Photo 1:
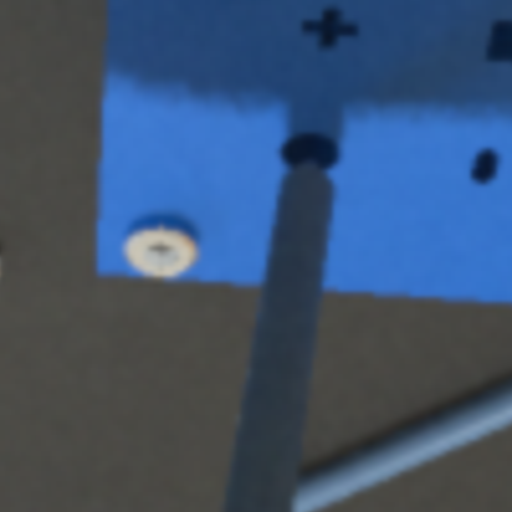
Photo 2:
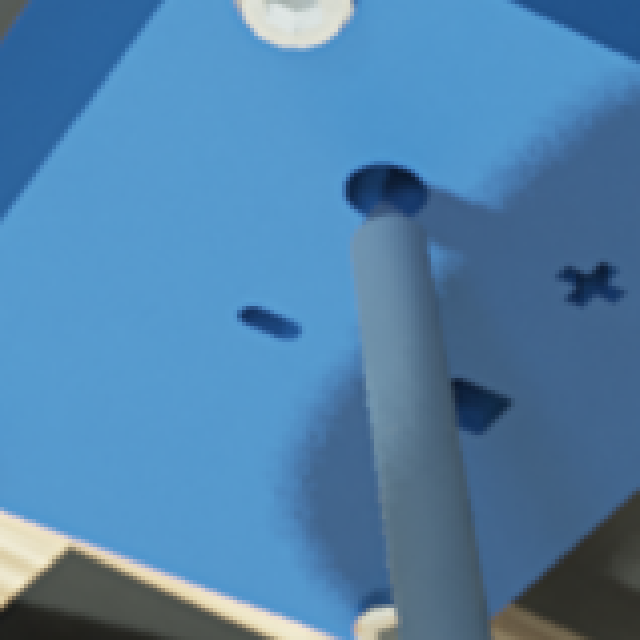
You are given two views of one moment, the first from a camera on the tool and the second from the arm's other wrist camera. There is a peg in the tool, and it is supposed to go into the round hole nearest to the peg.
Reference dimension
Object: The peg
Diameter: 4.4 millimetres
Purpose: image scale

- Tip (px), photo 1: x=310, y=165
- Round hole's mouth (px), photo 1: x=310, y=153
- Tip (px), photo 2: x=383, y=209
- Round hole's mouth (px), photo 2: x=385, y=192
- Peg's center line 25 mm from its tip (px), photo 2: x=437, y=583
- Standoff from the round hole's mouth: 1.2 mm
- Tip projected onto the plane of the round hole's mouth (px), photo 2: x=385, y=192
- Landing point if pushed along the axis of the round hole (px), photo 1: x=310, y=153
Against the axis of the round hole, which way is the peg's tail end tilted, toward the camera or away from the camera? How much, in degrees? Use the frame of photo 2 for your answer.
Toward, 3 deg
